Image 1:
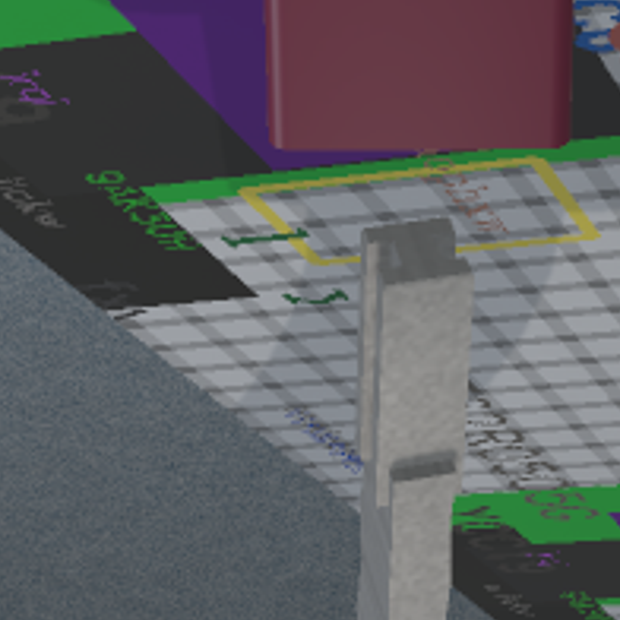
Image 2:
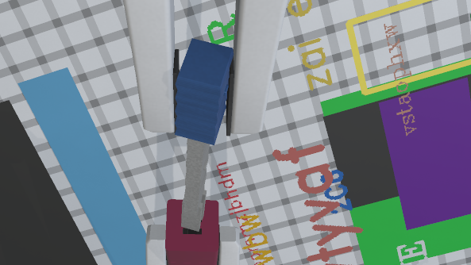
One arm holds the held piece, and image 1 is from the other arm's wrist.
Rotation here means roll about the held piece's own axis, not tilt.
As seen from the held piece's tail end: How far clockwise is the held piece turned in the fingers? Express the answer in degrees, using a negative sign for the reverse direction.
14.7
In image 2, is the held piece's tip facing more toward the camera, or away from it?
away
